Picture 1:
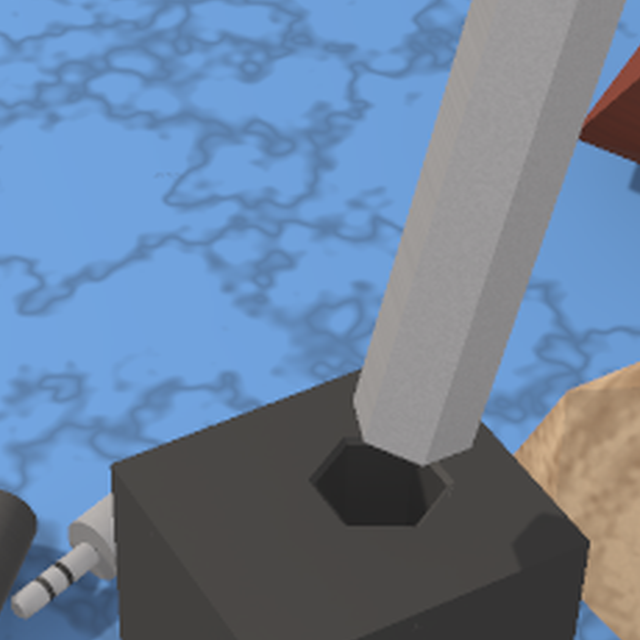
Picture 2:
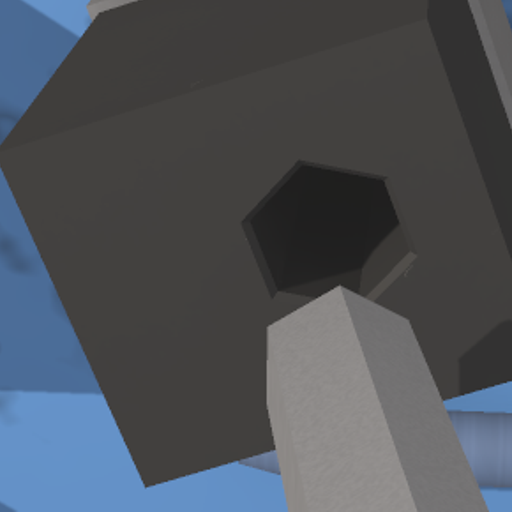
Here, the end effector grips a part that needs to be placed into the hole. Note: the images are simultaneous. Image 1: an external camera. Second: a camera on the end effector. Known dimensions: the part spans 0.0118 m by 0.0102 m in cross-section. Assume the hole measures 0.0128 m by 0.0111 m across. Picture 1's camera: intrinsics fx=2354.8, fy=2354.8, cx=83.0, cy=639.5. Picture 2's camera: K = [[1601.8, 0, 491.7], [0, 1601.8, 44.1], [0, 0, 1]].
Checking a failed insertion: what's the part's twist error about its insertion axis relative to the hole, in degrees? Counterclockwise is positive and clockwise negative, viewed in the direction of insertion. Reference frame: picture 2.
-21°
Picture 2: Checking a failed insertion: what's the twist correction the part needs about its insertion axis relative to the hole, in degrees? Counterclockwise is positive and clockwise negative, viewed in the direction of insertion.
21°
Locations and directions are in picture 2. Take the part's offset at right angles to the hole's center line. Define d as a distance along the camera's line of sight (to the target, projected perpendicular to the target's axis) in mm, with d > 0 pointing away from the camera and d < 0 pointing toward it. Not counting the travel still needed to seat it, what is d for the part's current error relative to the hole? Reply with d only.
4.1
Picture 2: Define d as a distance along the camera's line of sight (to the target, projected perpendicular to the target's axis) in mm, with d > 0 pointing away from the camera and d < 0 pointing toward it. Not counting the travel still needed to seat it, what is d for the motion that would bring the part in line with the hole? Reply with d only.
-4.1
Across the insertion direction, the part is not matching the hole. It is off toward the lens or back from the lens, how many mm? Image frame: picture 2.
Back from the lens, 4.1 mm.
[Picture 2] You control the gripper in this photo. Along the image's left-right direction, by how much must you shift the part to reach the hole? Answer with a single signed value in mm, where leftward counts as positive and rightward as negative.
+2.0 mm
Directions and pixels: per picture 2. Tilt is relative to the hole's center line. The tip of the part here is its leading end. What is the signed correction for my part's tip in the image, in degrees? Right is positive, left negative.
11°
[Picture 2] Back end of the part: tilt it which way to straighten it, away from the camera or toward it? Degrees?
Away from the camera, 5°
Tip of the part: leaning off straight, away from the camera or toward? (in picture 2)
Away
